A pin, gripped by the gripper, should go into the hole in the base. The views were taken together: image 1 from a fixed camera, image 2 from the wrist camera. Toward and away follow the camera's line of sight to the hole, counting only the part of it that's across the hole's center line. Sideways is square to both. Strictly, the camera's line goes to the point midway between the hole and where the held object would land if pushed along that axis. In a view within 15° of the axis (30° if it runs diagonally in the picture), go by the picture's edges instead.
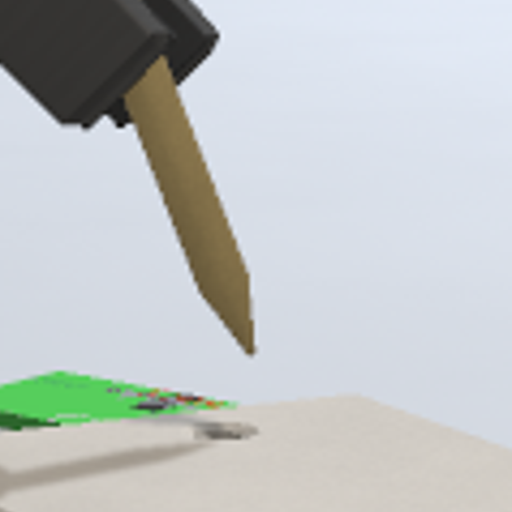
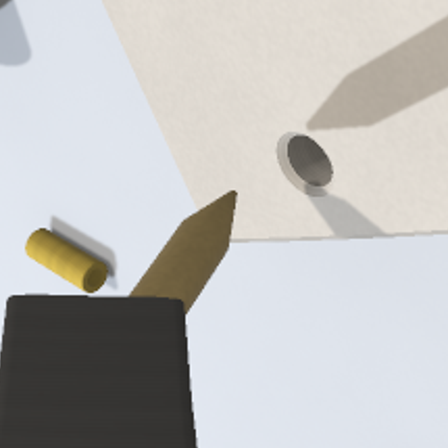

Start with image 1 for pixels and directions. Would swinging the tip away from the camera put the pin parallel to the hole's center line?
no

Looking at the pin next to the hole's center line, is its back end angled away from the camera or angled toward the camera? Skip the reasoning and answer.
toward

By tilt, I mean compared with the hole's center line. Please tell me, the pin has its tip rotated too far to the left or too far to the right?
Too far to the right.

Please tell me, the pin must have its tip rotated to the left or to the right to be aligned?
To the left.

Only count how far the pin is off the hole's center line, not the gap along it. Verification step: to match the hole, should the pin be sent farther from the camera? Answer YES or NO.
NO

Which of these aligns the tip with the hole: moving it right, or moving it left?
left

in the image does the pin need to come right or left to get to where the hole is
left
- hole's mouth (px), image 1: (220,430)
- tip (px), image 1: (251,354)
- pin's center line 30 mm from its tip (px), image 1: (152,100)
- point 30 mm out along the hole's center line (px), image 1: (222,156)
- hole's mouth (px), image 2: (304,164)
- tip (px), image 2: (233,193)
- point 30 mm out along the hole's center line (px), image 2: (106,306)
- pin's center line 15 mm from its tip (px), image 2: (178,274)
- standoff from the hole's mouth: 8 mm
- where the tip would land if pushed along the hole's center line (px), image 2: (282,158)
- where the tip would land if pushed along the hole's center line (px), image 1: (251,429)

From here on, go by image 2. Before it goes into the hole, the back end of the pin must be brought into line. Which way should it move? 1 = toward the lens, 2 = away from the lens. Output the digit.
2

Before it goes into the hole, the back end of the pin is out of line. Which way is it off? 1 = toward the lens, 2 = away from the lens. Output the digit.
1
